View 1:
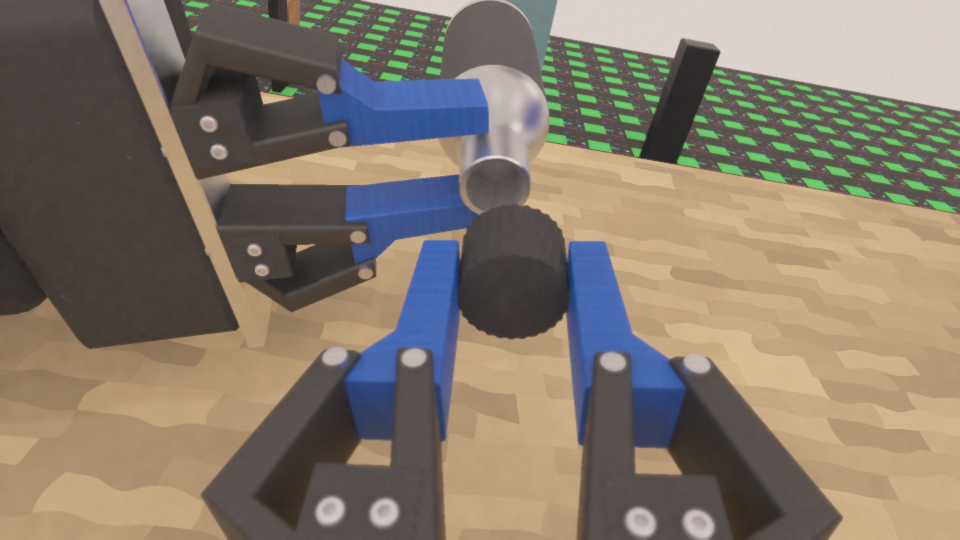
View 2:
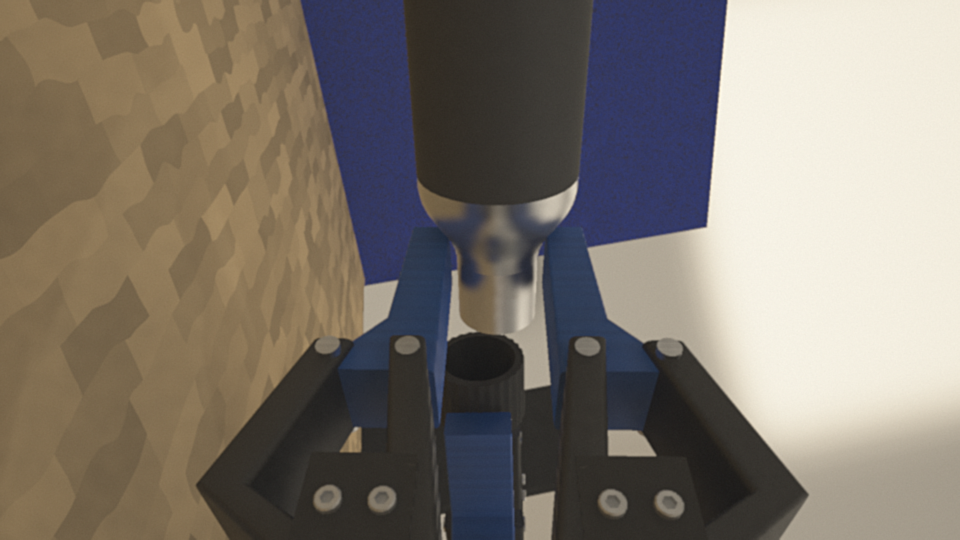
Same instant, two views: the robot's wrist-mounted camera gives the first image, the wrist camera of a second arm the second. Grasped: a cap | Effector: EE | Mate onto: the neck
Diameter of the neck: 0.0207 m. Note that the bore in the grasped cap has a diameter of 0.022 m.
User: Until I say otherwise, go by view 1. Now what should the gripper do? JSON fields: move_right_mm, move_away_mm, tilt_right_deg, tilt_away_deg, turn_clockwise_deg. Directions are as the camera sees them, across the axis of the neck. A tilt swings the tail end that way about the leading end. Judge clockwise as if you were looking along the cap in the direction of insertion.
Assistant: {"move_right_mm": -4.0, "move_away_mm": -5.6, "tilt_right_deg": 3, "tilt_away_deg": 2, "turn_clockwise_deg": 0}
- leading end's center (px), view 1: x=513, y=247
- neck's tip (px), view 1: x=495, y=188
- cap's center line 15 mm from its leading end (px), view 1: x=513, y=283
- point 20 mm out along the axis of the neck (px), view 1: x=497, y=231
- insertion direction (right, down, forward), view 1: [0.00, -0.66, 0.75]
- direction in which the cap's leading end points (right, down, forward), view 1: [0.06, -0.63, 0.77]
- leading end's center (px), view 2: x=478, y=357
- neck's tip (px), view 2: x=496, y=312
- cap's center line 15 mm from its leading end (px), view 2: x=481, y=395
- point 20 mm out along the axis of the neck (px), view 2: x=496, y=367
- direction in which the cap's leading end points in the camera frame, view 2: [-0.05, -0.87, -0.49]
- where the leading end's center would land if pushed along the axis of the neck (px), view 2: x=477, y=302
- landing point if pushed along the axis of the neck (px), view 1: x=510, y=203
